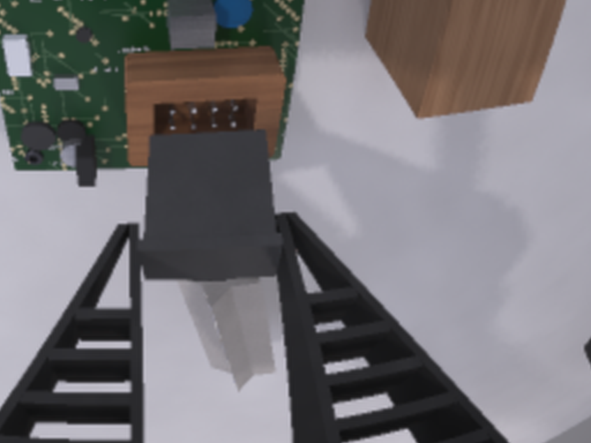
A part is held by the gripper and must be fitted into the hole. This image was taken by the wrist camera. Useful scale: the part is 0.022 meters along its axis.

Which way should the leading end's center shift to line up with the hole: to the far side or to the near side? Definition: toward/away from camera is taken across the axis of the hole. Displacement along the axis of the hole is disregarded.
Far side
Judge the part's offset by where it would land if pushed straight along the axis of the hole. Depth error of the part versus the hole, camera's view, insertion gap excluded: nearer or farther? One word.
nearer
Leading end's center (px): (208, 150)
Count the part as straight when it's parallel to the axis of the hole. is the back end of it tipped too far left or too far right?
left
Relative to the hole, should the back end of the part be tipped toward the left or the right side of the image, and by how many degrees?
Toward the right side, 7 degrees
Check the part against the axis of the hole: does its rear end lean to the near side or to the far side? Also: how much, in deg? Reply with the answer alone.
9° to the far side
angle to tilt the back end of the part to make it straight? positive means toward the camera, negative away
+9°
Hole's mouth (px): (204, 123)
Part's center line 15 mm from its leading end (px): (210, 224)
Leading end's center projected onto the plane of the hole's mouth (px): (199, 105)
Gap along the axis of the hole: 13 mm
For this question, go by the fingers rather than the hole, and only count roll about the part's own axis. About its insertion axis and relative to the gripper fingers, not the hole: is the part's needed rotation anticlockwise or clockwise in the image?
clockwise
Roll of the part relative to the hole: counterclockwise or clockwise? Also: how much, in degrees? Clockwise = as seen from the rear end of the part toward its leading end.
5° counterclockwise
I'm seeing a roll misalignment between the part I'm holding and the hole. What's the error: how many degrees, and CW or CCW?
5° CCW
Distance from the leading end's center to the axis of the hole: 5 mm
